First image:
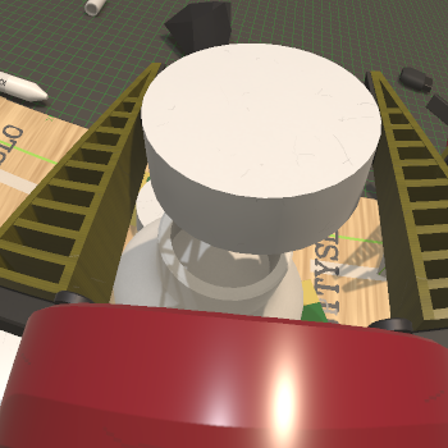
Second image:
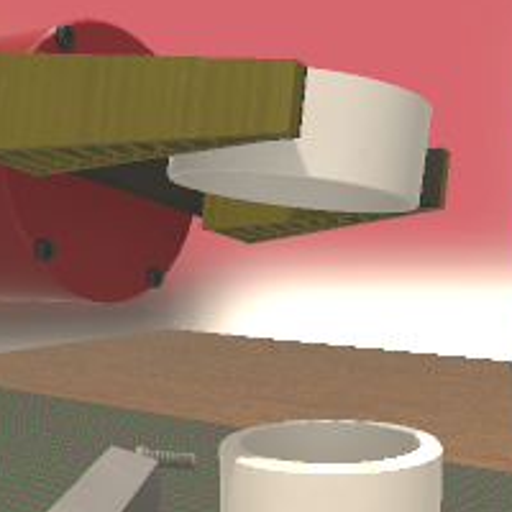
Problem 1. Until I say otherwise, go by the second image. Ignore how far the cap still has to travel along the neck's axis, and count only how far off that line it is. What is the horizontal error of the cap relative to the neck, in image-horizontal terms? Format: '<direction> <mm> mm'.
left 7 mm
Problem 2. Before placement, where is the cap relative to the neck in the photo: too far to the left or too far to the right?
It's too far to the left.
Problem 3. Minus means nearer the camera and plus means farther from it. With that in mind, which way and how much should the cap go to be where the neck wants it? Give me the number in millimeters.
-5 mm
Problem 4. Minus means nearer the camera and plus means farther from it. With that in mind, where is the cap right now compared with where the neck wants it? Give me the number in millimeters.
+5 mm
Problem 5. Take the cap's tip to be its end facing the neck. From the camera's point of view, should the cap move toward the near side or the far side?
Toward the near side.
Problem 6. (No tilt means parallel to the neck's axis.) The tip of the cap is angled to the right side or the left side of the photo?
It is angled to the left side.
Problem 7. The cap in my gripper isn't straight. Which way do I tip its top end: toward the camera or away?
Toward the camera.
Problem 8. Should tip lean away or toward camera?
away
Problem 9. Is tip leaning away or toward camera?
toward
